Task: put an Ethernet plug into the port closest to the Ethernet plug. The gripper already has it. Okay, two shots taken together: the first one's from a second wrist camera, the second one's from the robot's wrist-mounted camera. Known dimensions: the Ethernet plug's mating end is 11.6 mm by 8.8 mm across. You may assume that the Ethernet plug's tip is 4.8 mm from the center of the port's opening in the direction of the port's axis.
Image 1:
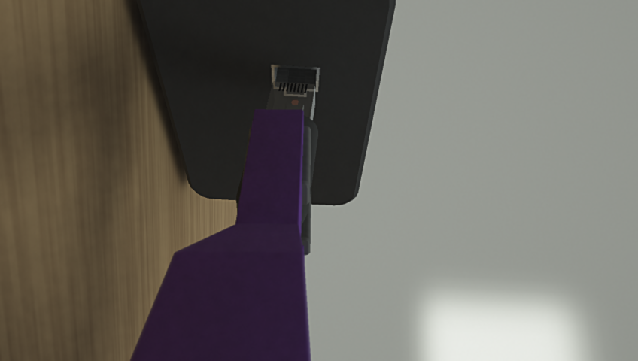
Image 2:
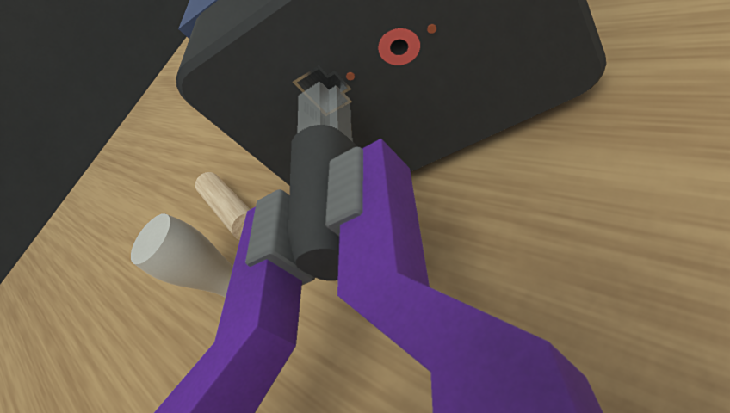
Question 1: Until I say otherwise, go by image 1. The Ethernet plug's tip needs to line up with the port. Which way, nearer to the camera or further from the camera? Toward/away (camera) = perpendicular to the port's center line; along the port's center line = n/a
nearer
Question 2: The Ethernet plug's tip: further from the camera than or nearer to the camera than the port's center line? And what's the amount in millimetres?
further, 1.0 mm
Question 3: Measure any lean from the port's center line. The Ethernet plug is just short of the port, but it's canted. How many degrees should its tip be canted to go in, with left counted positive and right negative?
+3°
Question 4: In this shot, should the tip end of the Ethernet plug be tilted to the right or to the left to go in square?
It should be tilted to the left.
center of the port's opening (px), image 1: [295, 78]
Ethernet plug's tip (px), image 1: [294, 92]
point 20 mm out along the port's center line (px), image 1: [290, 127]
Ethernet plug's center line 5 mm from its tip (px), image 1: [292, 103]
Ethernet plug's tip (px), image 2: [325, 102]
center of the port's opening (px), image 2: [322, 91]
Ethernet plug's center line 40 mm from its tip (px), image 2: [327, 243]
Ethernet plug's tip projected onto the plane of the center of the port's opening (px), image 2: [325, 89]
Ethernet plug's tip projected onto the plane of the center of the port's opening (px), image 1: [295, 81]
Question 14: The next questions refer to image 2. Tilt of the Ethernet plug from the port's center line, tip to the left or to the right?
left
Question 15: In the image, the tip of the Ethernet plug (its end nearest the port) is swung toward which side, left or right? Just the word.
left
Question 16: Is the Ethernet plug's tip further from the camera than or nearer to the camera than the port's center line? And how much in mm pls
nearer, 0.7 mm
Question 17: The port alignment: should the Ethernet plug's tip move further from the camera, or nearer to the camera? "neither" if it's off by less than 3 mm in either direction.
neither
